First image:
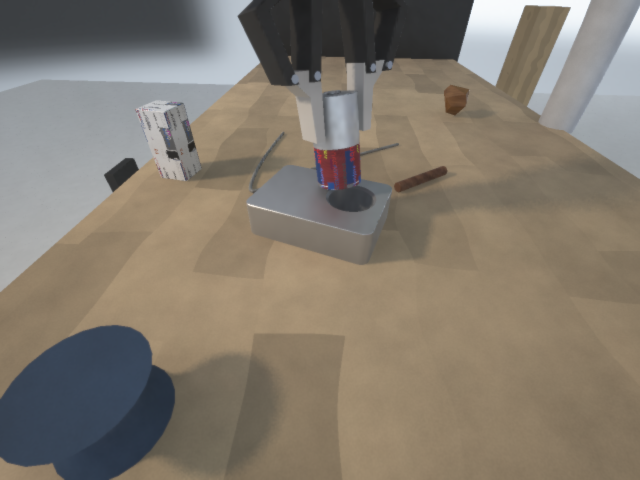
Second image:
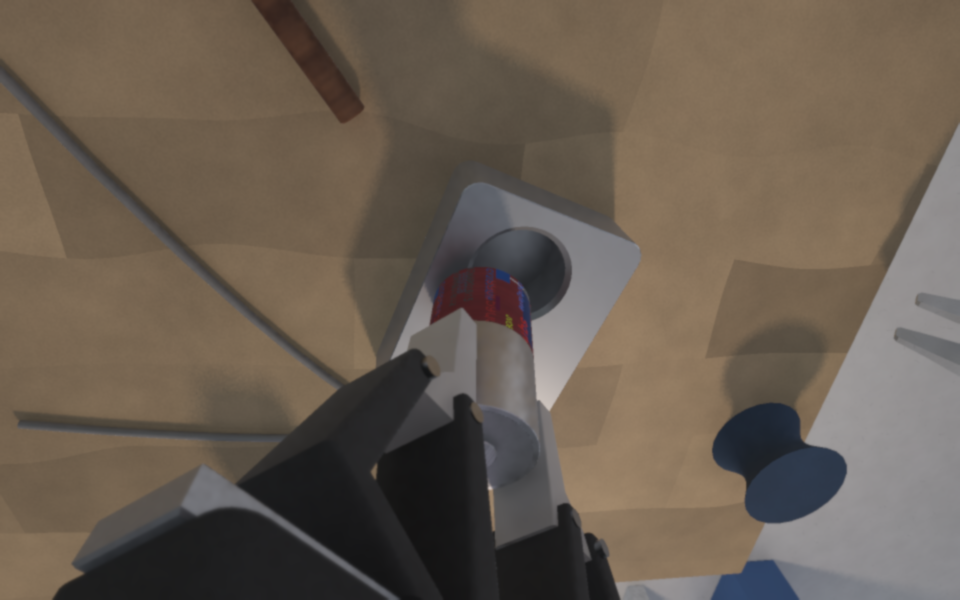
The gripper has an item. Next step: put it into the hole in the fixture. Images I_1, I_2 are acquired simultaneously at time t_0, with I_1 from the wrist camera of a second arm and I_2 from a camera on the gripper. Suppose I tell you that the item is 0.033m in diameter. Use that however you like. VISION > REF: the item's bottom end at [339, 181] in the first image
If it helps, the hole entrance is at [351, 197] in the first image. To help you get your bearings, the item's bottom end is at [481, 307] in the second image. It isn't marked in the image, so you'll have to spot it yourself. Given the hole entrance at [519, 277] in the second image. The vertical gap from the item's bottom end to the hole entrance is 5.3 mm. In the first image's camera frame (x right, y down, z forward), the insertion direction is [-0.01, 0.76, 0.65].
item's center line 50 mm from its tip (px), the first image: [333, 111]
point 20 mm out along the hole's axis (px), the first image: [353, 173]
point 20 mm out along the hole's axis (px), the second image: [531, 305]
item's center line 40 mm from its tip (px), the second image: [477, 391]
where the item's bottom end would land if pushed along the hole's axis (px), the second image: [479, 299]
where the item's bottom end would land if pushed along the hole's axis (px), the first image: [339, 187]
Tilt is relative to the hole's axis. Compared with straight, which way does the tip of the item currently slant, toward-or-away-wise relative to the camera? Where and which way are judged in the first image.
Toward the camera
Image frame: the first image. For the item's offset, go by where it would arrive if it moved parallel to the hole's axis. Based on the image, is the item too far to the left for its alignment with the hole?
Yes
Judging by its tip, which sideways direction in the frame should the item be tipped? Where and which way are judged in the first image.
Left
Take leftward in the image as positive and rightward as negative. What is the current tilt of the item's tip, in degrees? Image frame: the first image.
-8°
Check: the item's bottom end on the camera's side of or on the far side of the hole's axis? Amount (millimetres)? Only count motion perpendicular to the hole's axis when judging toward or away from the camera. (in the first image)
far side, 12.8 mm
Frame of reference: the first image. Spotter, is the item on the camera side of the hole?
No
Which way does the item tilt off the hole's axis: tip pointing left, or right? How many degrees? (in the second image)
right, 11 degrees
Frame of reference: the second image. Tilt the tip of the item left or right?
Left
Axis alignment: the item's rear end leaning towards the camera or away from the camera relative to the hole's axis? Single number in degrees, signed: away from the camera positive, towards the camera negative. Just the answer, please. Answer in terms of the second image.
4
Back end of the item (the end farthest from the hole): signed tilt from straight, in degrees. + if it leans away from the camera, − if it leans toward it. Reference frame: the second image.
4°
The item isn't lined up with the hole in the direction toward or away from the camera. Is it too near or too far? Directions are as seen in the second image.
Too far
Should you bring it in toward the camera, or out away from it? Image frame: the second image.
In toward the camera
